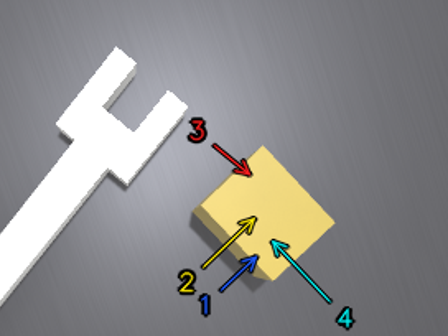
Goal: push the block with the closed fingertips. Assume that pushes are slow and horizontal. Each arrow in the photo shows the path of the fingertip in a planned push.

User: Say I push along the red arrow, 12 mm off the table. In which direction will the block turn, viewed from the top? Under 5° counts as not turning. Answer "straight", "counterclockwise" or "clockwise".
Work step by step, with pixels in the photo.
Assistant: The push goes from (214, 145) to (249, 174).
In the photo, it goes mostly right.
The center of mass is at (258, 216).
The push's line passes above the center of mass.
Pushing right, above the center of mass, turns it clockwise.
Answer: clockwise
